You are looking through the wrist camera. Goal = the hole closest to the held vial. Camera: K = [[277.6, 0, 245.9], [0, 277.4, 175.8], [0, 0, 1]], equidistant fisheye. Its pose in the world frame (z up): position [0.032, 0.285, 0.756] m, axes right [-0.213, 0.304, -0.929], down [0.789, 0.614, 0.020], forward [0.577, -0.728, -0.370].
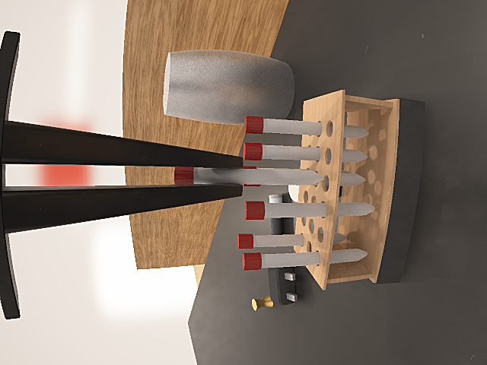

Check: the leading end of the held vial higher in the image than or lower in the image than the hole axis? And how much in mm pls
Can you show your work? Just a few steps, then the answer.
Tip at (323, 177), hole at (325, 183)
Gap along the axis ≈ 1.6 mm
Pushed straight in, it lands at (326, 178)
Its miss has a component of 5.5 px toward the top of the picture
Scale that way ≈ 1.75 px/mm
Offset = 5.5 / 1.75 = 3.1 mm
Answer: Higher, 3.1 mm

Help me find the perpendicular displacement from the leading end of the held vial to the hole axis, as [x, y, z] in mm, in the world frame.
[3.0, 1.3, -0.1]

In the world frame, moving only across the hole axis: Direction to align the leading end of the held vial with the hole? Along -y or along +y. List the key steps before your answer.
Move toward the bottom of the picture ≈ 3.1 mm, along [0.79, 0.62, 0.04]
Move to the far side ≈ 0.8 mm, along [0.61, -0.76, -0.25]
y: 3.1 × 0.62 + 0.8 × -0.76 = 1.3 mm
Answer: +y

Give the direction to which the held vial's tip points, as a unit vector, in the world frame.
[-0.12, 0.22, -0.97]

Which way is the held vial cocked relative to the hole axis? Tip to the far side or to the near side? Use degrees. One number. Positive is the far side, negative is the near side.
0

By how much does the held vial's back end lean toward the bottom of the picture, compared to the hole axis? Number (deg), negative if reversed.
0

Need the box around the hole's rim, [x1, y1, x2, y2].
[322, 175, 328, 191]

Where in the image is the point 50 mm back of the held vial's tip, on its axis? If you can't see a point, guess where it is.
(235, 176)

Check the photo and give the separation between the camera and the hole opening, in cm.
16.1 cm

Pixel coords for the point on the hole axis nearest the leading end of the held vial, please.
(322, 183)
